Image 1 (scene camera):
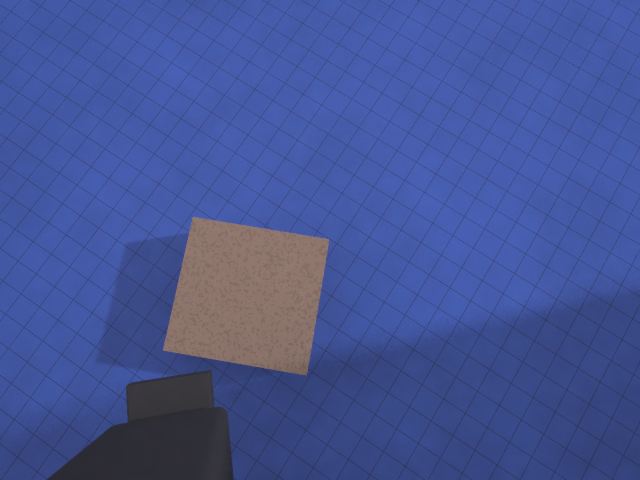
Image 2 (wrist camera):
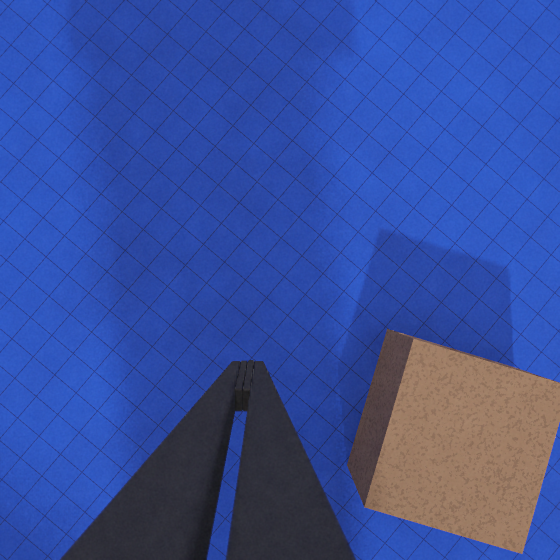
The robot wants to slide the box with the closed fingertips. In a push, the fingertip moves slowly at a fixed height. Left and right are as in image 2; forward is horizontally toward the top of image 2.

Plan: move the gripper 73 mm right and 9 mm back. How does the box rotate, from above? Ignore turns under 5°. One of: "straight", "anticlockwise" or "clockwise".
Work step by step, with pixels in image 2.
The push goes from [247, 369] to [436, 392].
In image 2, it goes mostly right.
The center of mass is at [447, 429].
The push's line passes above the center of mass.
Pushing right, above the center of mass, turns it clockwise.
Answer: clockwise

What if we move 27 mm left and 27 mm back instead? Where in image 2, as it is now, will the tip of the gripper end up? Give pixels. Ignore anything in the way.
[178, 440]

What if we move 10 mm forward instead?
[248, 342]
